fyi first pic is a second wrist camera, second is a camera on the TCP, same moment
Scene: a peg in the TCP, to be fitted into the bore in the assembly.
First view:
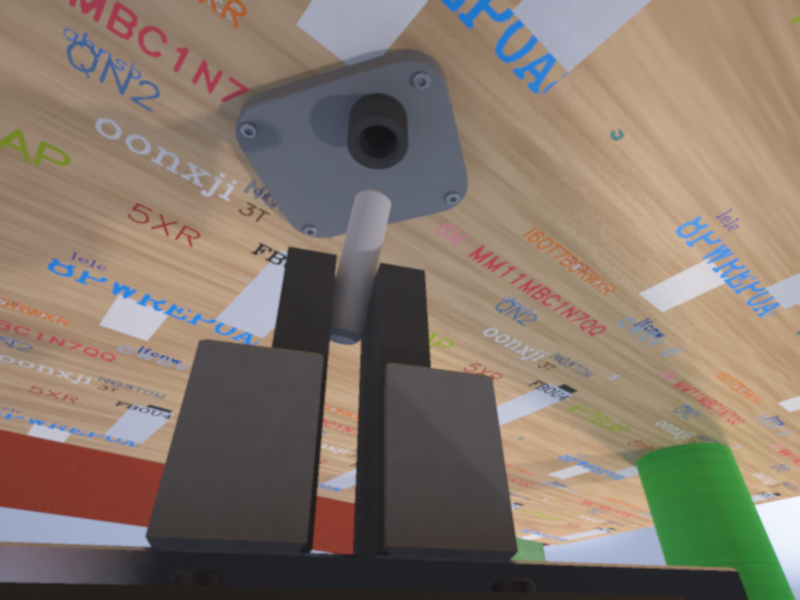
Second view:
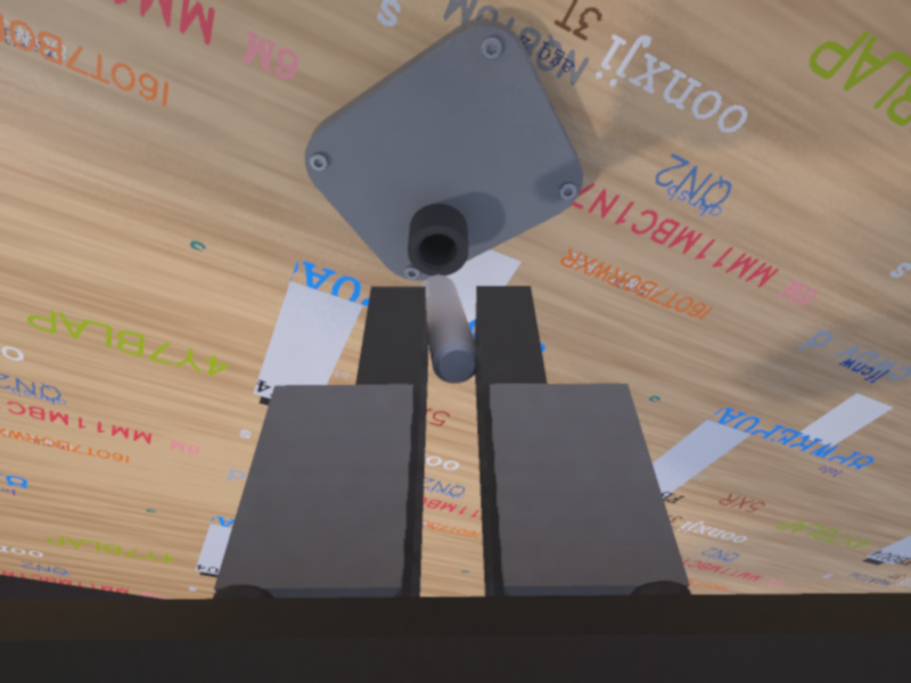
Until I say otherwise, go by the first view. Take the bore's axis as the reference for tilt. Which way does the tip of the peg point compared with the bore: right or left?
Right
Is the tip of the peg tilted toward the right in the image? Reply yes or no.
yes
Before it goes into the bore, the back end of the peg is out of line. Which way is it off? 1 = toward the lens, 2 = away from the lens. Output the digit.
2
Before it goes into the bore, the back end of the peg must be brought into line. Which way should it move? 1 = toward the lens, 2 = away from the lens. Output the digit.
1
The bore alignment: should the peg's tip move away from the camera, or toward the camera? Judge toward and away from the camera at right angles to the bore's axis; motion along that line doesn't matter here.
Toward
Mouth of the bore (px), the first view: (377, 144)
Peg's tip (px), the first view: (374, 197)
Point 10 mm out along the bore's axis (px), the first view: (377, 170)
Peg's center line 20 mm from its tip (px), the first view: (355, 276)
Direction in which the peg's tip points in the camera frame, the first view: [0.17, -0.91, 0.37]
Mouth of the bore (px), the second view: (438, 252)
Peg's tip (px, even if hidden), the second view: (437, 290)
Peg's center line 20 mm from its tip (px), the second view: (447, 329)
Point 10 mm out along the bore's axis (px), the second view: (437, 277)
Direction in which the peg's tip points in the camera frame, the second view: [-0.12, -0.44, 0.89]
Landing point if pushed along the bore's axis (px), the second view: (438, 245)
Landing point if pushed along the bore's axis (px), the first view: (375, 150)
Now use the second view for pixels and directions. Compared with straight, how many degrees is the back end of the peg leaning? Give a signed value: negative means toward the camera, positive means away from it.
-18°
